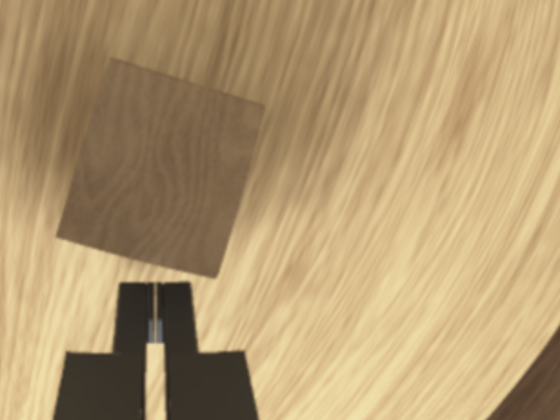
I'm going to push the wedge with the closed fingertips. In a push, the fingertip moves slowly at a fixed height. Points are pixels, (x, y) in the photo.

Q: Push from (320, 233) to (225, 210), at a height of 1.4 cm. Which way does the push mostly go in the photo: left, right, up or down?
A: left

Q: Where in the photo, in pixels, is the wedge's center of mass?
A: (156, 183)

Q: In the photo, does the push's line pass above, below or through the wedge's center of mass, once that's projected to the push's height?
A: Through it

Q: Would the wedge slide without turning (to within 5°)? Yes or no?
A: Yes
